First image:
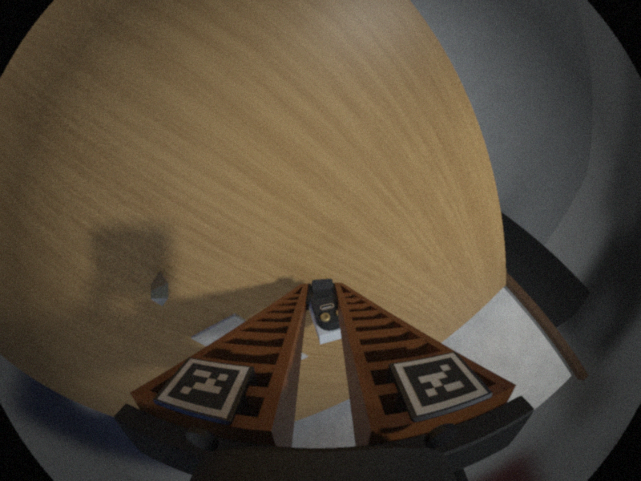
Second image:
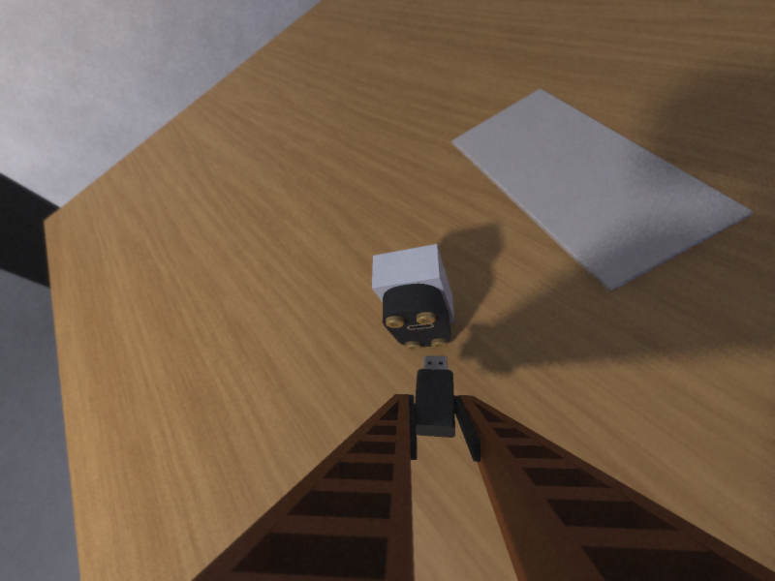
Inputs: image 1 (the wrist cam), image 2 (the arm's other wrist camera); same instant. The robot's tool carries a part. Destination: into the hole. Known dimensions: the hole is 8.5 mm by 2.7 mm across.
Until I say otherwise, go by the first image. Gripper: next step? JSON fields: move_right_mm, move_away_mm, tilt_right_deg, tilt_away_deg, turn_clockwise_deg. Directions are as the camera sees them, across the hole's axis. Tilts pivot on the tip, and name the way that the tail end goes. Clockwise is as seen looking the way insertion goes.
{"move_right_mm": 4.6, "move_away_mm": 0.8, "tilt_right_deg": -5, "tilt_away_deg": 22, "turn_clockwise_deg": -9}
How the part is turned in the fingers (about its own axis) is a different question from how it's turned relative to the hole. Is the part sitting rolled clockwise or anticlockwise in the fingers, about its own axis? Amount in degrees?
5 deg anticlockwise
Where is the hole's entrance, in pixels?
[327, 306]
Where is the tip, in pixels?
[319, 297]
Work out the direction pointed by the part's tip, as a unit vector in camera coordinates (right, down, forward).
[-0.07, 0.51, 0.86]
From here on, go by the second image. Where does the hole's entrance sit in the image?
[420, 326]
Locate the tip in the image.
[435, 357]
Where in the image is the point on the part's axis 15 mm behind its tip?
[434, 396]
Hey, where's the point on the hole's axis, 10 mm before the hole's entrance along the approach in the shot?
[421, 353]
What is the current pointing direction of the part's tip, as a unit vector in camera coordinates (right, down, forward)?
[0.13, -0.63, 0.76]
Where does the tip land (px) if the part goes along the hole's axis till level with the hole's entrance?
[433, 325]
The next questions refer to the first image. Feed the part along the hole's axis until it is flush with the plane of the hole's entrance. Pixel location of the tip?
[320, 307]
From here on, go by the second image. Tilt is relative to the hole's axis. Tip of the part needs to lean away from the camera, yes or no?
No
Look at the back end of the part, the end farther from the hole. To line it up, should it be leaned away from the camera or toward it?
Away
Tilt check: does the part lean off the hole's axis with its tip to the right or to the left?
right
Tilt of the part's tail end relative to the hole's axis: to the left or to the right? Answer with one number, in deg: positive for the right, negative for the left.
-4
